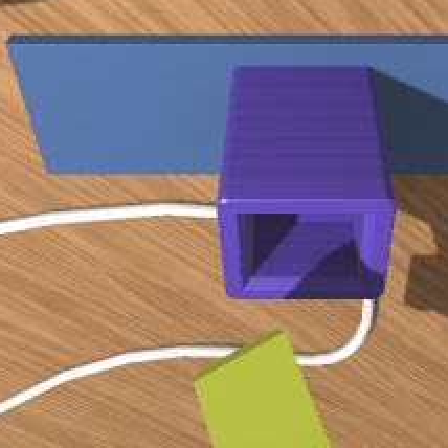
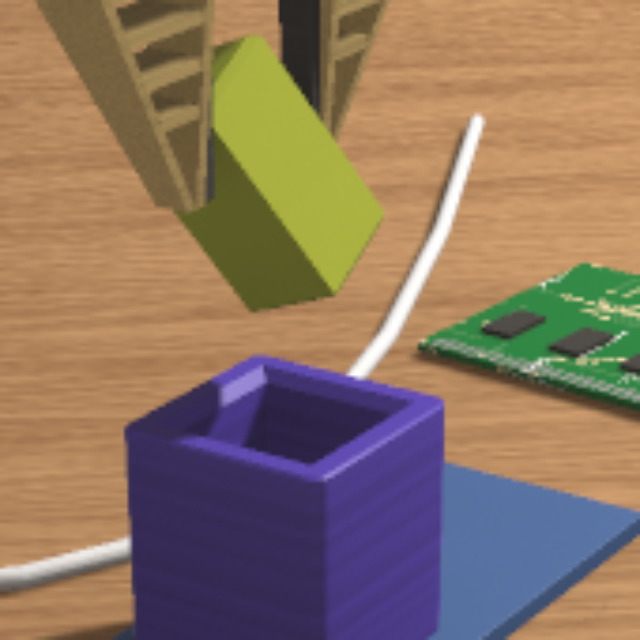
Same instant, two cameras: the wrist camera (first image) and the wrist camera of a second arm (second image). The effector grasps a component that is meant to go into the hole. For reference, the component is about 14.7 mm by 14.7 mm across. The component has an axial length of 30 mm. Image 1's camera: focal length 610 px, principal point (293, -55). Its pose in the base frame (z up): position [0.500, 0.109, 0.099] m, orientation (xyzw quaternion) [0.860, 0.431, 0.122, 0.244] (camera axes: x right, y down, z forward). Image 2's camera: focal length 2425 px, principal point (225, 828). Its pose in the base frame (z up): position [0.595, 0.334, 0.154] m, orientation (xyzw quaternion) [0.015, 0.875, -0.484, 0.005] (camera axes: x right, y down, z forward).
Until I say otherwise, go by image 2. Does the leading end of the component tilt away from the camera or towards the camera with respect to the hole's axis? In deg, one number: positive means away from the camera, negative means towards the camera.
10

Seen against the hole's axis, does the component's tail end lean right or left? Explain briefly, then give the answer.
Leading end at (321, 268)
20 mm back along its center line: (231, 145)
If it were straight, that would be at (320, 108)
The difference has a component of 89.3 px left
At about 8.26 px/mm, that's 89.3 / 8.26 = 10.8 mm
Its tail end leans asin(10.8 / 20) = 33° that way, so its leading end points right
Answer: left

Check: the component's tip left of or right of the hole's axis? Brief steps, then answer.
Leading end at (321, 268), hole at (285, 413)
Gap along the axis ≈ 15.1 mm
Pushed straight in, it lands at (321, 381)
Its miss has a component of 35.9 px right
Scale that way ≈ 7.87 px/mm
Offset = 35.9 / 7.87 = 4.6 mm
Answer: right

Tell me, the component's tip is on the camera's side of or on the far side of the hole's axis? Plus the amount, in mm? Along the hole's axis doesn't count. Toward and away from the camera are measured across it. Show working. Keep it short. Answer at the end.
Image 2: leading end at (321, 268), hole at (285, 413)
Image 1: leading end at (237, 352), hole at (305, 254)
Let g be the gap along the axis, d the offset away from image 2's camera, and s the offset to the right in image 2
s ≈ 4.6 mm
In image 2 it looks 17.8 mm out along the axis: 0.92 g + 0.38 d = 17.8
In image 1 it looks -11.1 mm across the axis (right is positive): -0.84 d - 0.54 s = -11.1
Solving: g = 15.1 mm, d = 10.3 mm
Answer: far side, 10.3 mm

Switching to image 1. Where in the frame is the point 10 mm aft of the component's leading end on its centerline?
(262, 424)

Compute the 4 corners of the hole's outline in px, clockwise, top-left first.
(246, 219), (365, 219), (359, 286), (250, 286)

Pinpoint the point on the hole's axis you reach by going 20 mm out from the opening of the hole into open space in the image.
(307, 381)

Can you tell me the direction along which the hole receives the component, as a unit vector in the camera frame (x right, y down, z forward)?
[0.00, -0.52, 0.85]

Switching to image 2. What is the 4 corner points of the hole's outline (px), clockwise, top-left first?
(172, 422), (265, 371), (397, 403), (307, 458)

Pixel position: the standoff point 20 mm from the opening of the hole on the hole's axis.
(284, 258)

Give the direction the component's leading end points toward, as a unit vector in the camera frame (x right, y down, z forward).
[0.56, 0.62, 0.55]

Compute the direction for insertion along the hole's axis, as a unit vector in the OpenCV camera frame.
[0.02, 0.85, 0.53]

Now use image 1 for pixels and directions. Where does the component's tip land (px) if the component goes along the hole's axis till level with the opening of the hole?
(243, 260)

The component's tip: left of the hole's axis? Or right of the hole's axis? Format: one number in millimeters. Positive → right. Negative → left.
-11.0

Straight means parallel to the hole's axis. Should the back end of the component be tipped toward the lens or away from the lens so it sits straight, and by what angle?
Toward the lens, 23°

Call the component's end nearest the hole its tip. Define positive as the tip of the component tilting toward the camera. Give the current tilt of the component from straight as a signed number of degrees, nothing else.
23
